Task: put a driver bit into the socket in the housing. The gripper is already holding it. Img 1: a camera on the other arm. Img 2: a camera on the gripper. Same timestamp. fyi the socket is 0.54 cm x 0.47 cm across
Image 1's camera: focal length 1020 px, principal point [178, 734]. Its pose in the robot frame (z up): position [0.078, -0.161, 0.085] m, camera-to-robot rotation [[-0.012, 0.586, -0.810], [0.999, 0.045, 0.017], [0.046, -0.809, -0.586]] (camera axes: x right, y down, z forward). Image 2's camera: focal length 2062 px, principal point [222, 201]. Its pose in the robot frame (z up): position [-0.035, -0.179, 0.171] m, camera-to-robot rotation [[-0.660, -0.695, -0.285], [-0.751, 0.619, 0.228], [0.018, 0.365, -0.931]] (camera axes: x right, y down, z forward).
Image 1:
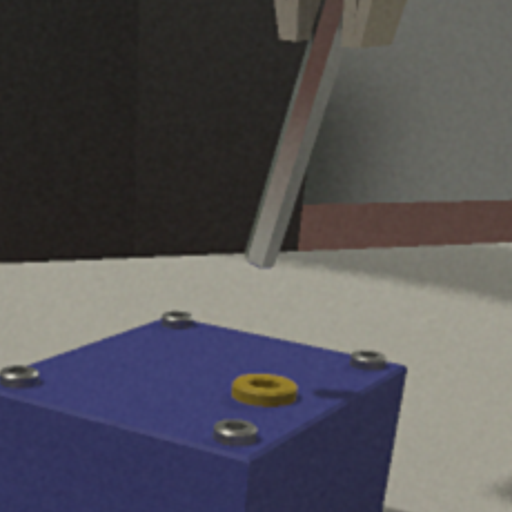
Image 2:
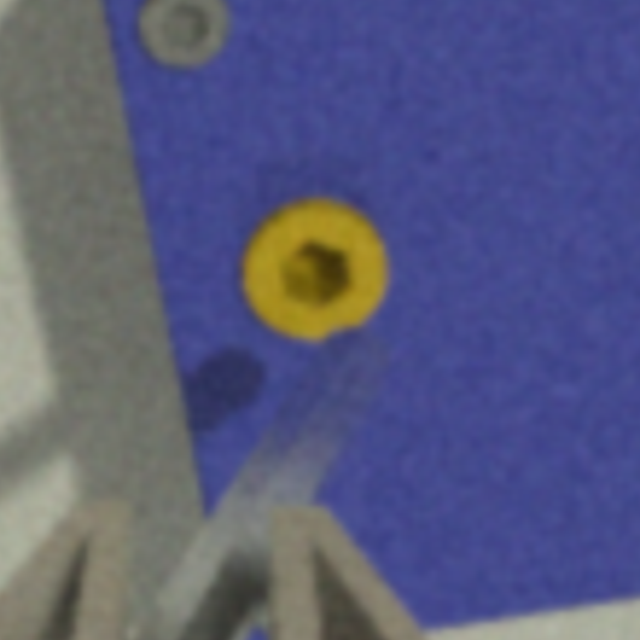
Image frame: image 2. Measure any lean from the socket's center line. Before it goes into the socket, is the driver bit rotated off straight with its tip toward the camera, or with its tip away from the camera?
It's rotated with its tip away from the camera.
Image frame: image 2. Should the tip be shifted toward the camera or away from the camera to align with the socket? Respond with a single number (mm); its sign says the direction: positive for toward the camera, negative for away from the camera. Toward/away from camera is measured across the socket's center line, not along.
-2
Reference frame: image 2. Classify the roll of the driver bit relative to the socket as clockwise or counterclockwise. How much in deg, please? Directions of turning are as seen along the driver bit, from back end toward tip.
22 degrees clockwise
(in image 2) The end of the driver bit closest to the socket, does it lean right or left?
It leans right.
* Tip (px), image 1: [258, 261]
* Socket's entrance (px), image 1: [265, 382]
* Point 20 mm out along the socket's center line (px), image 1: [278, 245]
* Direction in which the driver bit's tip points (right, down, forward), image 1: [-0.25, 0.63, 0.74]
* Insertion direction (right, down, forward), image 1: [-0.05, 0.81, 0.59]
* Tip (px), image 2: [358, 355]
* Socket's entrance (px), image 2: [315, 276]
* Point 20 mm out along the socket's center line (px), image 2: [335, 404]
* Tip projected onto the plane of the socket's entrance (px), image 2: [338, 247]
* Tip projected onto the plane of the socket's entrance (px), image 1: [248, 383]
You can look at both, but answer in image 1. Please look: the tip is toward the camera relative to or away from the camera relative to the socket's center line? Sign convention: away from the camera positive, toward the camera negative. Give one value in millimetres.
-1
